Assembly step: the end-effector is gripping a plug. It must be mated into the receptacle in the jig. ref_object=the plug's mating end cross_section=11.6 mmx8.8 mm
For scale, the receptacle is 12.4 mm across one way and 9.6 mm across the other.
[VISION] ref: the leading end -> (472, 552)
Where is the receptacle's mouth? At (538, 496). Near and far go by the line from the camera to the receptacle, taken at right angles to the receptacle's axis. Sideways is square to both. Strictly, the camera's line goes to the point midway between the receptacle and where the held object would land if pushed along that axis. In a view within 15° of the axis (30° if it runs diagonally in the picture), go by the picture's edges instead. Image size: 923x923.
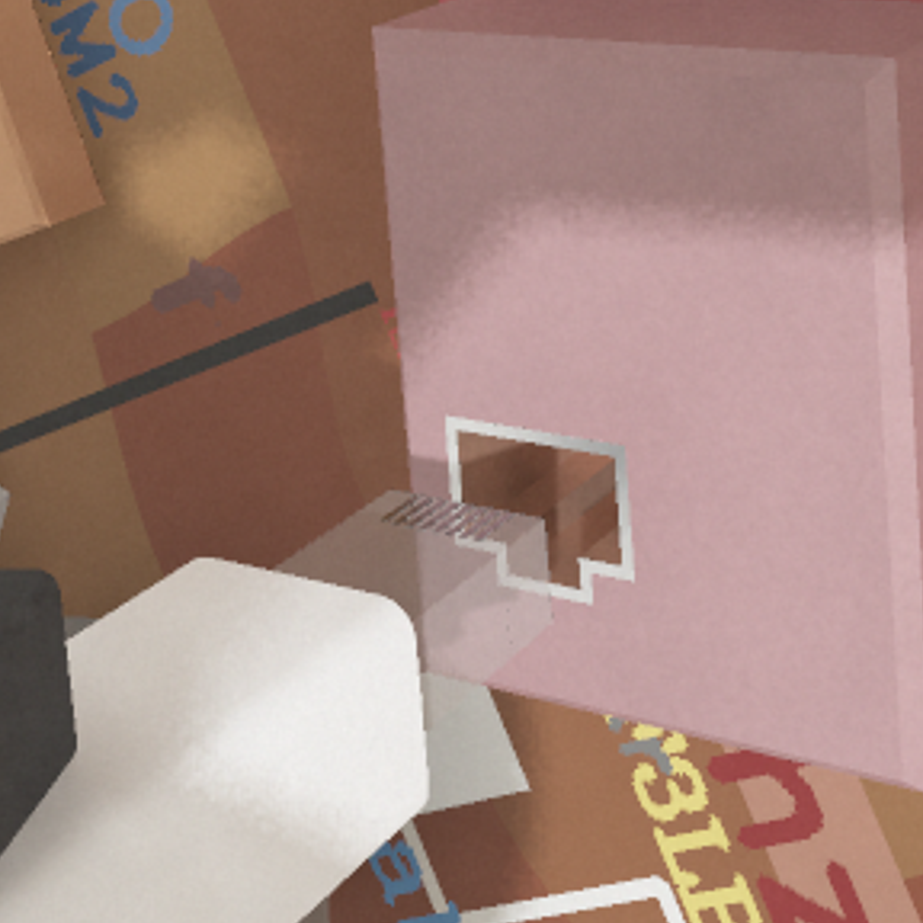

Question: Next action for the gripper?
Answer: It's lined up and straight, so push it straight in.
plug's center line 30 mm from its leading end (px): (102, 836)
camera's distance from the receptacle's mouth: 13.6 cm
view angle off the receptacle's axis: 43 deg
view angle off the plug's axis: 45 deg
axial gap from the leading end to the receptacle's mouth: 7.5 mm
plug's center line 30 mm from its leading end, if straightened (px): (102, 834)
